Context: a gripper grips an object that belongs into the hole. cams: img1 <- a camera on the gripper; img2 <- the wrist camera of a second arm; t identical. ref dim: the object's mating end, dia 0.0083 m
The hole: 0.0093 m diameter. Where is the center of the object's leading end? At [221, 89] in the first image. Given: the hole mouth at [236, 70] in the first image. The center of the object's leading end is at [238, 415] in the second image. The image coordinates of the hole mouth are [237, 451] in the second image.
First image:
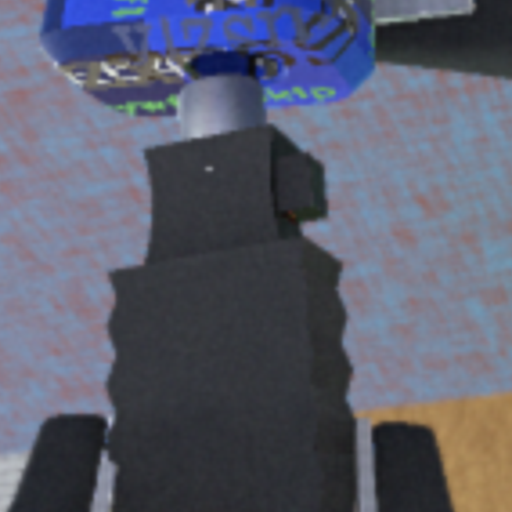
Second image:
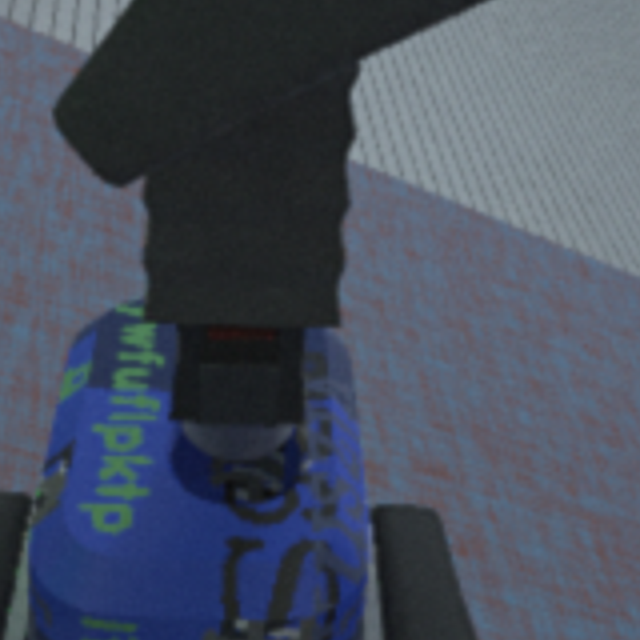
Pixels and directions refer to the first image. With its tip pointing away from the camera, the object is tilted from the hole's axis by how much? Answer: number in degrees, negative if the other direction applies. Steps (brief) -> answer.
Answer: If it were straight, the object would be seen about 71° from end-on
It's seen about 69° from end-on
Its rear end leans 71 - 69 = 2° nearer to the camera, so its tip points further from the camera
So: 2

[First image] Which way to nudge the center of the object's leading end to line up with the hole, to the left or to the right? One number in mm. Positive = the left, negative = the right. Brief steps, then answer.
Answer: Tip at [221, 89], hole at [236, 70]
Gap along the axis ≈ 1.8 mm
Pushed straight in, it lands at [223, 71]
Its miss has a component of 12.7 px to the left
Scale that way ≈ 10.3 px/mm
Offset = 12.7 / 10.3 = 1.2 mm
So: -1.2

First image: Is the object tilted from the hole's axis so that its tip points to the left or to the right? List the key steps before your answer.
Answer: Tip at [221, 89]
30 mm back along its center line: [236, 439]
If it were straight, that would be at [193, 441]
The difference has a component of 42.2 px to the right
At about 12.11 px/mm, that's 42.2 / 12.11 = 3.5 mm
Its rear end leans asin(3.5 / 30) = 7° that way, so its tip points to the left
So: Left

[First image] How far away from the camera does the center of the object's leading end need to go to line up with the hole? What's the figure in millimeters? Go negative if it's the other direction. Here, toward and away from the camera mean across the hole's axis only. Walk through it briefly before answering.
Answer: The first image: tip at [221, 89], hole at [236, 70]
The second image: tip at [238, 415], hole at [237, 451]
Let g be the gap along the axis, d the offset away from the first image's camera, and s the offset to the right in the first image
s ≈ -1.2 mm
In the first image it looks 1.9 mm out along the axis: 0.94 g + 0.34 d = 1.9
In the second image it looks -0.1 mm across the axis (right is positive): -0.93 d - 0.36 s = -0.1
Solving: g = 1.8 mm, d = 0.6 mm
So: -0.6

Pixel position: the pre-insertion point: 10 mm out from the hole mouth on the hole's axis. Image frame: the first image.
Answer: [228, 174]

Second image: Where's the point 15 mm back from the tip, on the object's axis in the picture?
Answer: [244, 243]

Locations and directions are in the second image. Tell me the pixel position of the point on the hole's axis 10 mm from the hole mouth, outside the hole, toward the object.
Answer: [244, 327]

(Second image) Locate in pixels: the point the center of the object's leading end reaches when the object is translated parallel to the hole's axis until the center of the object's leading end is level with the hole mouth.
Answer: [236, 437]

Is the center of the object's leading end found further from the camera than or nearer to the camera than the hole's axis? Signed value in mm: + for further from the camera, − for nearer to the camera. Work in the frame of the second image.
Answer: 1.4

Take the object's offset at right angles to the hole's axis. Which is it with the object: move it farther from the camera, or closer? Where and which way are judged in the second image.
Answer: Move it closer to the camera, 1.4 mm.
